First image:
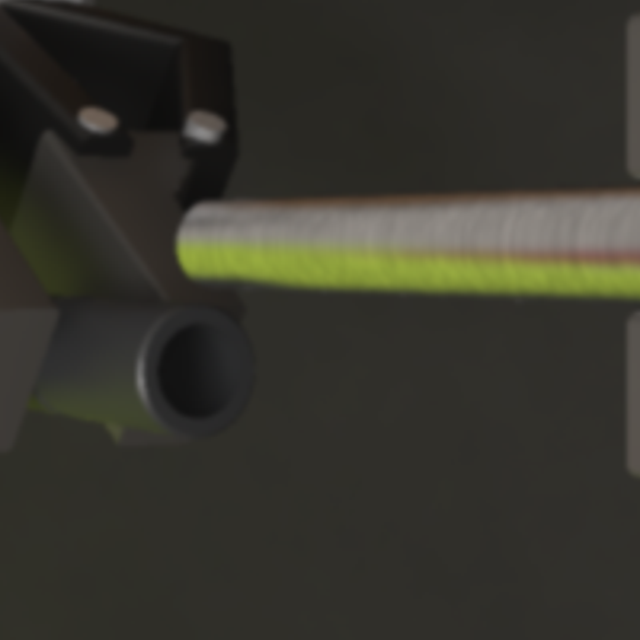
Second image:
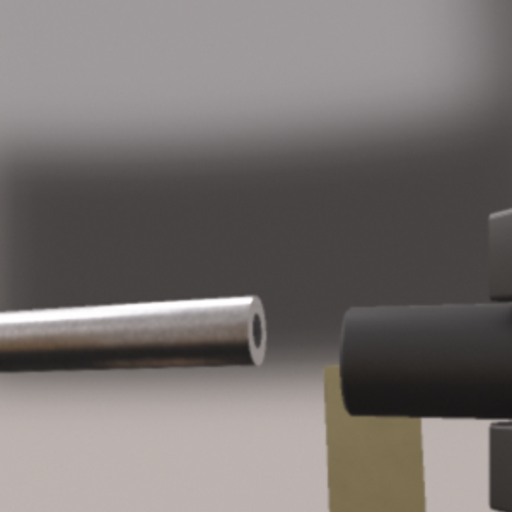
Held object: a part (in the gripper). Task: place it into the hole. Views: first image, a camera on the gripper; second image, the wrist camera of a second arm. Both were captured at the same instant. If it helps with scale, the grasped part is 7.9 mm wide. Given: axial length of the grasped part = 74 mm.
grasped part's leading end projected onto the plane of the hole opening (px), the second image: x=330, y=329
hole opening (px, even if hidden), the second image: x=348, y=361
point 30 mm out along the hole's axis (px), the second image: x=116, y=361
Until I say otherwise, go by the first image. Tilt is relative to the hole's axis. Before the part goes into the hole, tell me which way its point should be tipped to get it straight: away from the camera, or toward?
Away
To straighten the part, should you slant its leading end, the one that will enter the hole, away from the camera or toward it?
away
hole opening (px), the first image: x=199, y=371
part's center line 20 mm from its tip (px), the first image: x=362, y=244
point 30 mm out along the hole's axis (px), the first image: x=409, y=396
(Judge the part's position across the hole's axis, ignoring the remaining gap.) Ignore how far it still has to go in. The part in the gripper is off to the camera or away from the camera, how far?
To the camera, 4.3 mm.
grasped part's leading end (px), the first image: x=214, y=244
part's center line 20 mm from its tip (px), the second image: x=94, y=338
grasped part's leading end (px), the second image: x=257, y=330
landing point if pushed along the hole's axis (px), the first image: x=167, y=244
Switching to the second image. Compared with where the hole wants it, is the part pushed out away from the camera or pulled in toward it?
Pulled in
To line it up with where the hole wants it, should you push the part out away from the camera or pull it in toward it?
Push out
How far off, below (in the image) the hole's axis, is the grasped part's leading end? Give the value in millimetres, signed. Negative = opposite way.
-3.7
